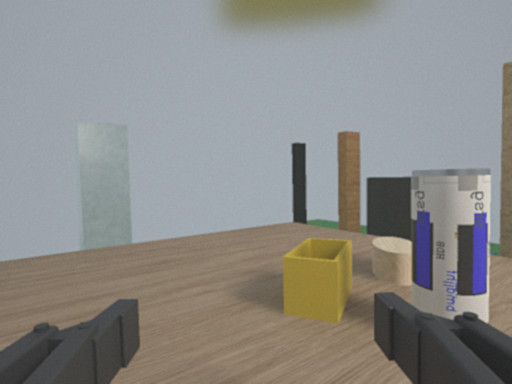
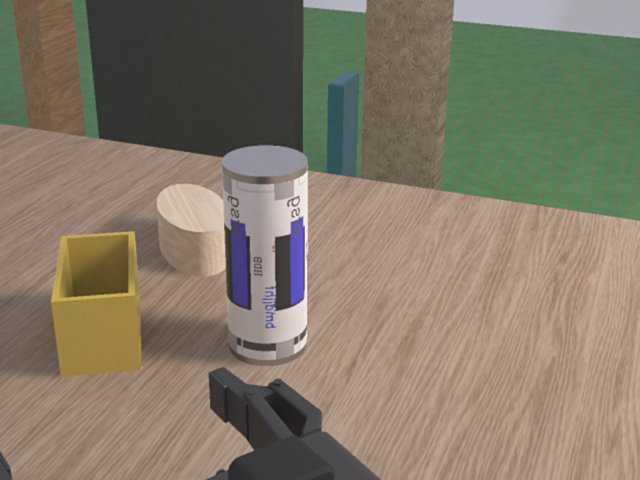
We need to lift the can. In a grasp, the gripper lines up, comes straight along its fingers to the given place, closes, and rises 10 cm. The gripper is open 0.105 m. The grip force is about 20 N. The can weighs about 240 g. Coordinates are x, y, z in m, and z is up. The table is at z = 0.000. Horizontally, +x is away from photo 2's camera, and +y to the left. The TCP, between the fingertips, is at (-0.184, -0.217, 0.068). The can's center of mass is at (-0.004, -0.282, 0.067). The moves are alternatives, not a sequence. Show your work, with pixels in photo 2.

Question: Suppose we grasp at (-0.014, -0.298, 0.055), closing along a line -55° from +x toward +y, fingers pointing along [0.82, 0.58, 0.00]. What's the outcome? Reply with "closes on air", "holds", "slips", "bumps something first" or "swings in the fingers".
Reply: Open fingertips: (220, 304) and (355, 260)
Their height above the table: 0.055 m
Way in: clear.
The fingers overlap it by 0.009 m from their tips.
They meet a corner or a slope.
That's too steep for friction to hold.
Answer: slips

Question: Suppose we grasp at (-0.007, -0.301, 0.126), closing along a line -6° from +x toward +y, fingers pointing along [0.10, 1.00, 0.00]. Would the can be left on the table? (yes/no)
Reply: Open fingertips: (285, 208) and (305, 144)
Their height above the table: 0.126 m
Way in: clear.
The fingers overlap it by 0.007 m from their tips.
They meet a corner or a slope.
That's too steep for friction to hold.
Answer: yes
